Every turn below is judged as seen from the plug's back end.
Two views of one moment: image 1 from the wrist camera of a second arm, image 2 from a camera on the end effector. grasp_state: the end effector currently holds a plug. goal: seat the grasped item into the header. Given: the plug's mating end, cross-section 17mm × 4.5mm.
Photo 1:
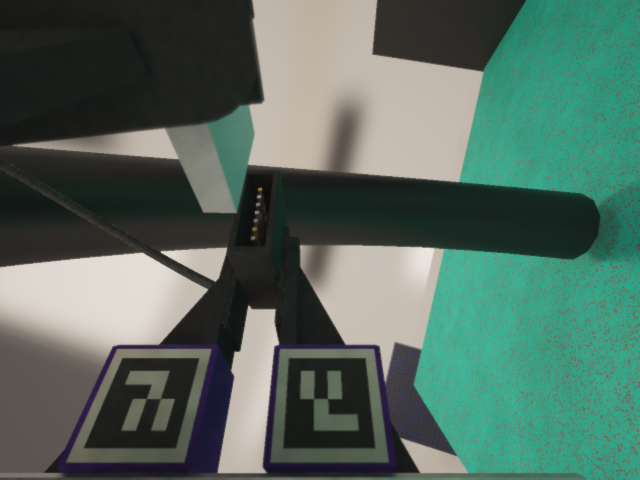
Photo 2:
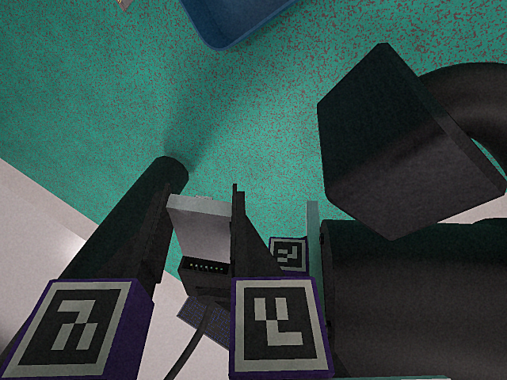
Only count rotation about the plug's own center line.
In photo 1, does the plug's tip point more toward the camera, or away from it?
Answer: Away

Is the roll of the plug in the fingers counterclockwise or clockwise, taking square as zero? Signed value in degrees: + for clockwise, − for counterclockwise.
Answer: 11
